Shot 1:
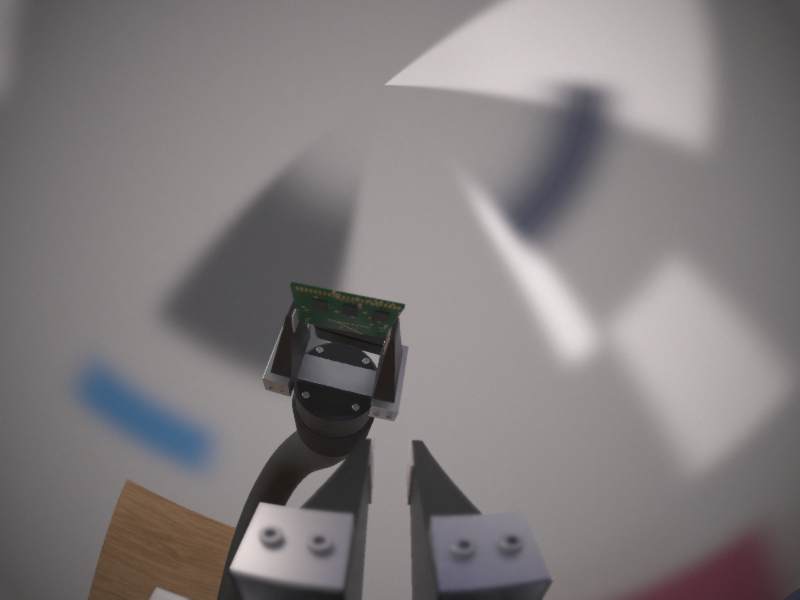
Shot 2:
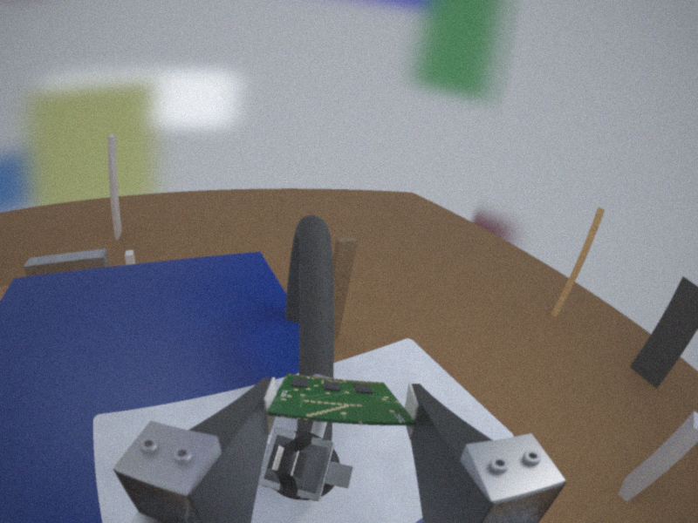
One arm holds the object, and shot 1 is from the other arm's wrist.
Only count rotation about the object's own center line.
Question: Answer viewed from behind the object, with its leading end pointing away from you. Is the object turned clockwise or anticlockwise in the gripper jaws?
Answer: clockwise
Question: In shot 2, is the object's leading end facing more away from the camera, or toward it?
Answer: away
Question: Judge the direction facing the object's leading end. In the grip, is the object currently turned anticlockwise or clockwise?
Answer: anticlockwise
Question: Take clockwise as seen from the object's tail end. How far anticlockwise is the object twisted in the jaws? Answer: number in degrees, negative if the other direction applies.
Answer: -3.9
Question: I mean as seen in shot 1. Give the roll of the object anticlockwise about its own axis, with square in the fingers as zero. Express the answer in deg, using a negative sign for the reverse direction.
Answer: 3.9
